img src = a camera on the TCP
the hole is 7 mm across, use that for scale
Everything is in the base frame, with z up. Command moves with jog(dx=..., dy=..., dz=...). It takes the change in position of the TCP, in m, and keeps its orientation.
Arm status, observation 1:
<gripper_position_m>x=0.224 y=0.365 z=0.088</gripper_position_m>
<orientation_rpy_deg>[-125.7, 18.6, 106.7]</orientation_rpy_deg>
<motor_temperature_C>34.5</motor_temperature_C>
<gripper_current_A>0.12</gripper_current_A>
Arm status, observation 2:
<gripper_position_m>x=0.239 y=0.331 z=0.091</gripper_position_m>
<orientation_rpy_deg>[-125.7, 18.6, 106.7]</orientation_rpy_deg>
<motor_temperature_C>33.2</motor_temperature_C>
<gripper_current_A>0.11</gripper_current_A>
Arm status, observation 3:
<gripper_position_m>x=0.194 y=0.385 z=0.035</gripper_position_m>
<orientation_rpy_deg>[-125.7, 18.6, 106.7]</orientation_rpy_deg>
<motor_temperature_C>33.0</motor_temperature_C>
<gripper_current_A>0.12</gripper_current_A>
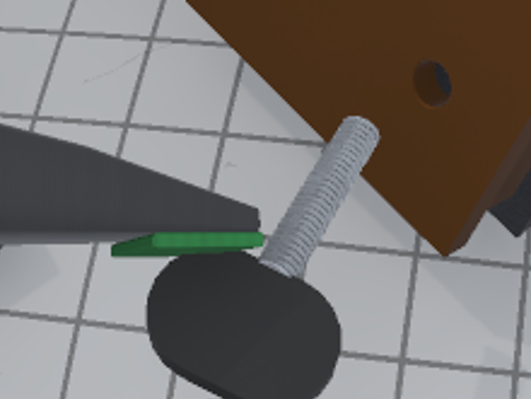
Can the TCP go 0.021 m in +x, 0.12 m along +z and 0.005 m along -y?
jog(dx=0.021, dy=-0.005, dz=0.120)
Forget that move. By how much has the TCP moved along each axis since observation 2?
x=-0.045 y=0.054 z=-0.056
